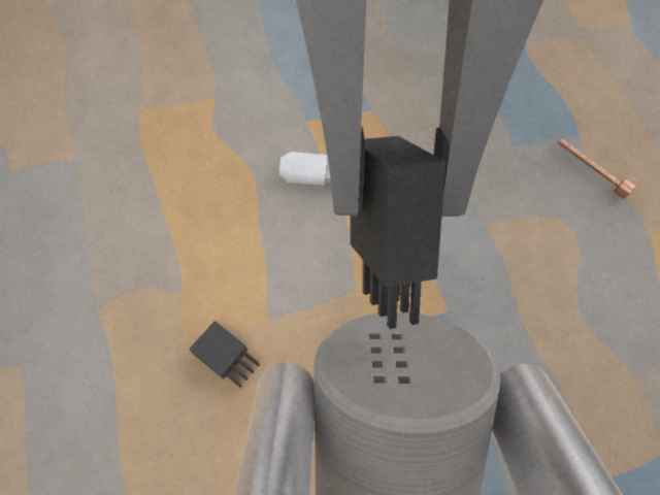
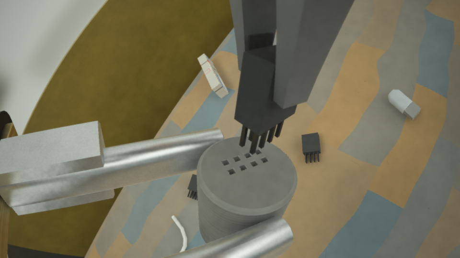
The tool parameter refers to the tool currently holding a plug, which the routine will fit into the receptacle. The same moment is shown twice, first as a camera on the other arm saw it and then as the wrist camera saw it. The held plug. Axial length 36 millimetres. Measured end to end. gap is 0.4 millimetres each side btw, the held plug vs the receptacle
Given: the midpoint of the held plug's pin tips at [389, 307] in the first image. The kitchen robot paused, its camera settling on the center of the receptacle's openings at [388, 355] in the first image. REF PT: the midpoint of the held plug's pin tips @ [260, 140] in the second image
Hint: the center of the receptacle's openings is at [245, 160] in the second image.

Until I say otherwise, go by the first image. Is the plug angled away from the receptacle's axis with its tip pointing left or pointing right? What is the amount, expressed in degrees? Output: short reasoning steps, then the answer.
Tip at [389, 307]
30 mm back along its center line: [393, 176]
If it were straight, that would be at [396, 178]
The difference has a component of 3.4 px left
At about 5.07 px/mm, that's 3.4 / 5.07 = 0.7 mm
Its back end leans asin(0.7 / 30) = 1° that way, so its tip points right
Answer: Right, 1°

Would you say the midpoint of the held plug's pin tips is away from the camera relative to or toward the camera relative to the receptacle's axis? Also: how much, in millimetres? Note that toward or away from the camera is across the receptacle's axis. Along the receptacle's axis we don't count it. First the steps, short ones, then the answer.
The first image: tip at [389, 307], receptacle at [388, 355]
The second image: tip at [260, 140], receptacle at [245, 160]
Let g be the gap along the axis, d the offset away from the first image's camera, and s the offset to the right in the first image
s ≈ -0.5 mm
In the first image it looks 10.6 mm out along the axis: 0.8 g + 0.61 d = 10.6
In the second image it looks 4.1 mm across the axis (right is positive): 0.86 d + 0.51 s = 4.1
Solving: g = 9.4 mm, d = 5.1 mm
Answer: Away, 5.1 mm

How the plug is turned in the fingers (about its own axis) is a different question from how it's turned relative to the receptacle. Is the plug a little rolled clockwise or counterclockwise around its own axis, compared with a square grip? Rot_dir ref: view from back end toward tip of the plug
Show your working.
Across its tip, its midline runs from [375, 309] to [402, 304]
Square in the fingers, that would run from [374, 307] to [403, 307]
So it's rolled about 17° counterclockwise
Answer: Counterclockwise

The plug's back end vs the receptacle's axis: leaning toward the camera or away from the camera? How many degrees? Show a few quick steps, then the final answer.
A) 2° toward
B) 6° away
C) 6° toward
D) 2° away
Tip at [389, 307]
30 mm back along its center line: [393, 176]
If it were straight, that would be at [396, 178]
The difference has a component of 1.7 px away from the camera
At about 1.66 px/mm, that's 1.7 / 1.66 = 1.0 mm
Its back end leans asin(1.0 / 30) = 2° that way, so its tip points toward the camera
Answer: D

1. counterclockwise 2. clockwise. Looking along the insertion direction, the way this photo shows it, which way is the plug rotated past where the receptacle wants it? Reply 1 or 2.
1
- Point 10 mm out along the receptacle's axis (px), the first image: [390, 318]
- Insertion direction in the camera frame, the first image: [0.00, 0.90, 0.45]
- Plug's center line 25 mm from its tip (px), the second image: [273, 82]
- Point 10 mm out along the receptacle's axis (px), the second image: [248, 142]
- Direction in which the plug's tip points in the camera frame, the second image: [-0.11, 0.78, 0.61]
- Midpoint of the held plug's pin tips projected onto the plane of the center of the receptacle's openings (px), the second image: [256, 157]
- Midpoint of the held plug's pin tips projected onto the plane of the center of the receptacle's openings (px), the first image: [386, 342]

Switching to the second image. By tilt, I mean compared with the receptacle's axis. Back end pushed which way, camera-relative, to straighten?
Toward the camera.

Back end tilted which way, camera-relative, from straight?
Away from the camera.
